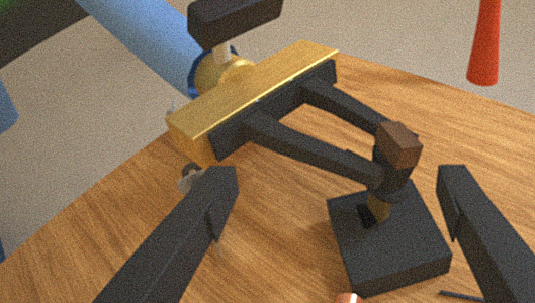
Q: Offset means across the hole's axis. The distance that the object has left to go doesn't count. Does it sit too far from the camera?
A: No.

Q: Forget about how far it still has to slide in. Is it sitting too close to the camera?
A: Yes

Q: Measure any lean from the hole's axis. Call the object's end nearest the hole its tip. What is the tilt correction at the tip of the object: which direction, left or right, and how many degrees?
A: Right, 14°

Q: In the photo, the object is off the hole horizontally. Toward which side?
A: The right side

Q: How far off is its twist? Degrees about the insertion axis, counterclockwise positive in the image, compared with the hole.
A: +9

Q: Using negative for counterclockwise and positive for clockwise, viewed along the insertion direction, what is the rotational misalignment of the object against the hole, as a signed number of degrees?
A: -9°

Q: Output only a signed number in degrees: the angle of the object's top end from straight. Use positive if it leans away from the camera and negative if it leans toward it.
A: 6

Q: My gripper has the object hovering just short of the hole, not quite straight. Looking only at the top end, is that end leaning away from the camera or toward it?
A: Away from the camera.

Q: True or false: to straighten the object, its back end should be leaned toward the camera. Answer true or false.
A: true
